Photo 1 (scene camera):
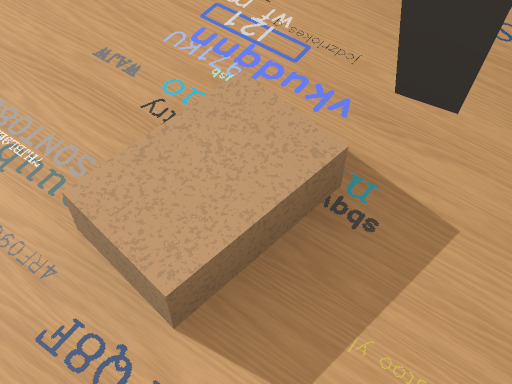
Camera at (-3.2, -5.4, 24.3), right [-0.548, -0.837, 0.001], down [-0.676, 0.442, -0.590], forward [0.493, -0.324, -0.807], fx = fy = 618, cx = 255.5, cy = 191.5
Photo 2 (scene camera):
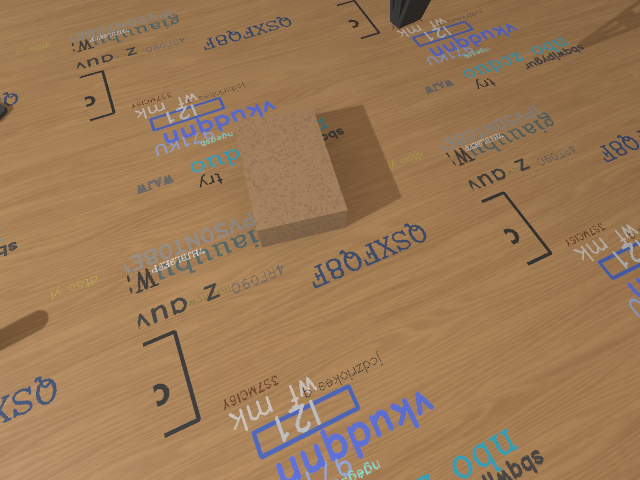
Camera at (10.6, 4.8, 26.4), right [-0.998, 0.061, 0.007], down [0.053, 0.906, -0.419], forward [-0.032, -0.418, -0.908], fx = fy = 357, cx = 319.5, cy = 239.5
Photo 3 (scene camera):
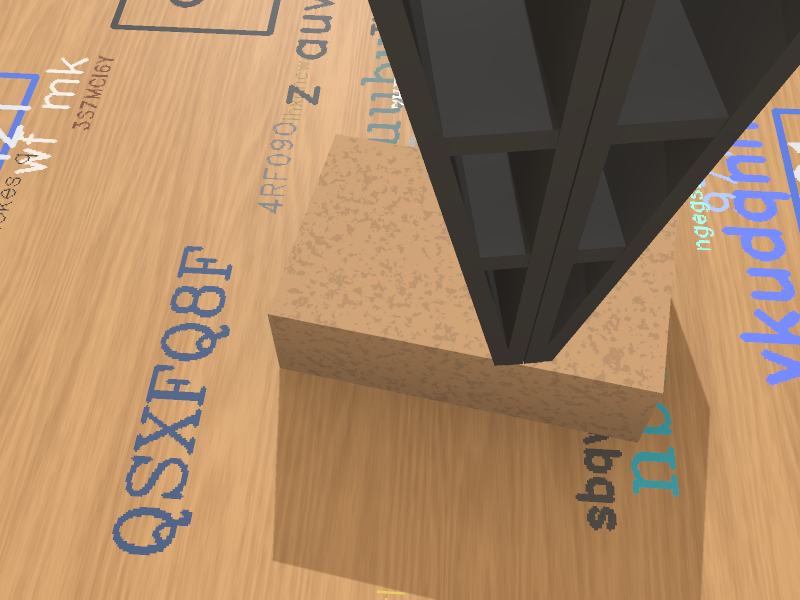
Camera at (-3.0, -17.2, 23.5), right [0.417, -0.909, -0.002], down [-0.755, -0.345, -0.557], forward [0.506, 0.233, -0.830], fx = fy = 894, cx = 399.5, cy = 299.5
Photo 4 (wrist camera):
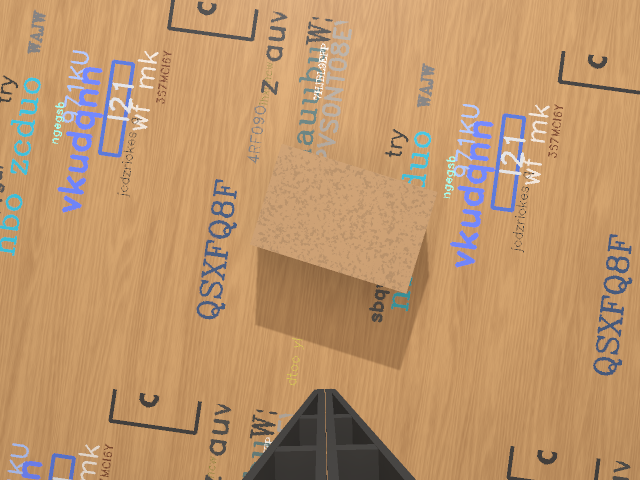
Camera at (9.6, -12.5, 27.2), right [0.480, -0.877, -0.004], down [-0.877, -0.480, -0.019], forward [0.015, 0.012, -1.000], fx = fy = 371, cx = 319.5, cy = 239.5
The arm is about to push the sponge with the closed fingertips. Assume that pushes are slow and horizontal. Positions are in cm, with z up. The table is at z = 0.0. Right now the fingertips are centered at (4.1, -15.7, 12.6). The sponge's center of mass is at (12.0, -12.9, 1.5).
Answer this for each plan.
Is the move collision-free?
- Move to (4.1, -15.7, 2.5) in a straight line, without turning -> Yes.
